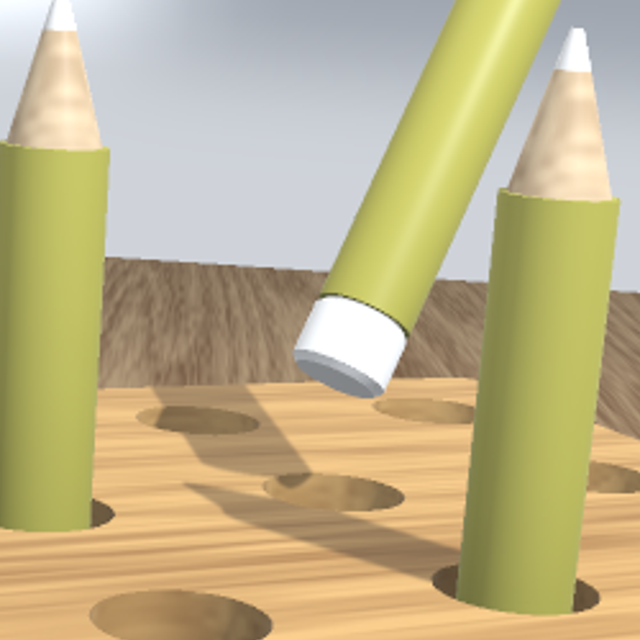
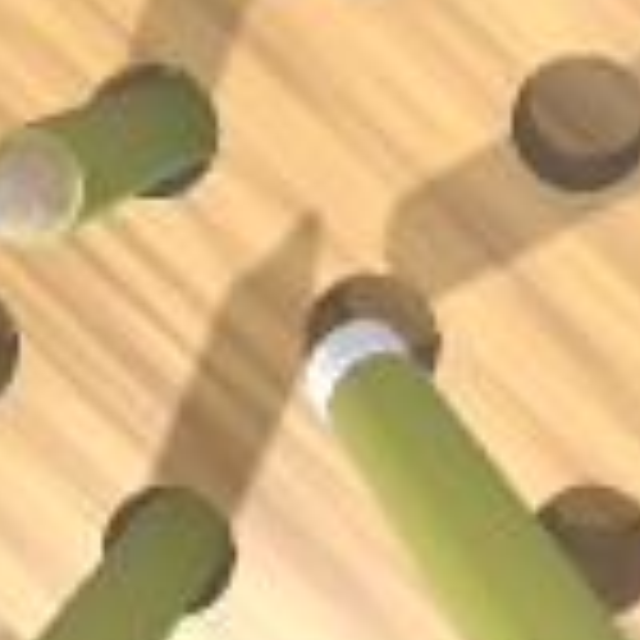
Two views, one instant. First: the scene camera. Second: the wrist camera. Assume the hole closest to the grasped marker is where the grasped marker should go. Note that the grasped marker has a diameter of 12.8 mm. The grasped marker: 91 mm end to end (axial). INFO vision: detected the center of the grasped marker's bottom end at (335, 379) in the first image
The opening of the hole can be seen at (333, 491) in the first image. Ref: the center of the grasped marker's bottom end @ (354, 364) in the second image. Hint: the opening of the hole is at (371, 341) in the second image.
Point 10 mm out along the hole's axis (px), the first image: (339, 416)
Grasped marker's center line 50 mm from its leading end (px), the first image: (488, 42)
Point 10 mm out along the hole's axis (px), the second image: (358, 362)
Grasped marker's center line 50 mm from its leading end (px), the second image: (514, 600)
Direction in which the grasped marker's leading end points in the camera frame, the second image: [-0.41, -0.26, 0.87]
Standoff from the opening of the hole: 14.6 mm
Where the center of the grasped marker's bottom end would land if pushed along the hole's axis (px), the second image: (374, 332)
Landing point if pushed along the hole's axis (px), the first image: (325, 489)
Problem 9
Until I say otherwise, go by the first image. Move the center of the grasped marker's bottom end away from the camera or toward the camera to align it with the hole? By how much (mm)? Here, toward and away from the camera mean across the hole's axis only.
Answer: Toward, 0.7 mm
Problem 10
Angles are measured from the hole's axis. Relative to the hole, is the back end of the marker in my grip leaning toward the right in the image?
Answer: Yes
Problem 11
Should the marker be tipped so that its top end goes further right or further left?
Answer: left
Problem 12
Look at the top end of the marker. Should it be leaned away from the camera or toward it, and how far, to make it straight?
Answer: Toward the camera, 25 degrees
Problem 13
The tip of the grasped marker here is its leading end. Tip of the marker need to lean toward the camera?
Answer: No
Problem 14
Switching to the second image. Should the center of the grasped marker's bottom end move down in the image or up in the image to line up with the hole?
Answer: Down
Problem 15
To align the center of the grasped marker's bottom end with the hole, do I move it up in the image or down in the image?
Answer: Down
